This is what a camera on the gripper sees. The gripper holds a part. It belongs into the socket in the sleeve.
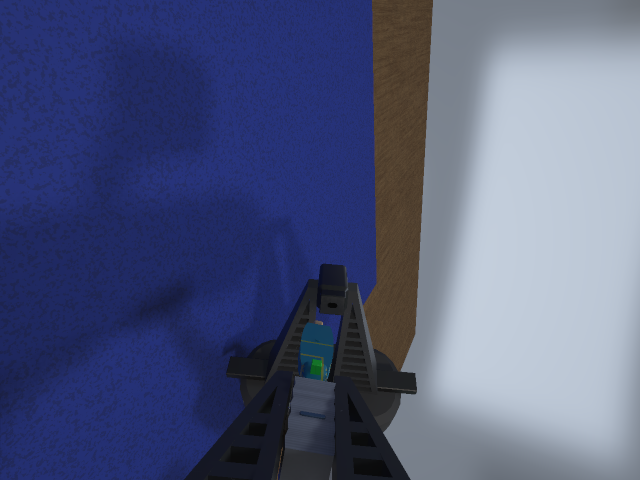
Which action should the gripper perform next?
Turn the part 5° counterclockwise, as seen from its back end. Shift the part 5 mm right and 2 mm to the near side. Then push it straight in.

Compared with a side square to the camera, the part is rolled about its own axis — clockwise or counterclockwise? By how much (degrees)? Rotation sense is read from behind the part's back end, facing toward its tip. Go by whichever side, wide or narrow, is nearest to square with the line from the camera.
Hard to tell from this view: probably between 15° clockwise and 14° counterclockwise. I'd look again from closer, or from another side.

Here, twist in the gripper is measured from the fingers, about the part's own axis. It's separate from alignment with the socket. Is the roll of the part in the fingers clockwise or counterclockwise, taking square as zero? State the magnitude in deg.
Unclear from this view: probably between 17° clockwise and 12° counterclockwise. I'd look again from closer, or from another side.
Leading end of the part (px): (318, 322)
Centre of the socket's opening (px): (332, 305)
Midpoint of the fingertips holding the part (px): (313, 381)
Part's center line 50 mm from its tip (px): (310, 412)
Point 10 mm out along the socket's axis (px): (332, 316)
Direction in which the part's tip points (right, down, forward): [0.03, -0.25, 0.97]
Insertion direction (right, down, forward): [0.03, -0.25, 0.97]
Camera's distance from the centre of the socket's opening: 15.6 cm
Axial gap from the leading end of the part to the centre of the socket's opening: 11 mm
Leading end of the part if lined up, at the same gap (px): (332, 317)
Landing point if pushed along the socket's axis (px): (319, 310)
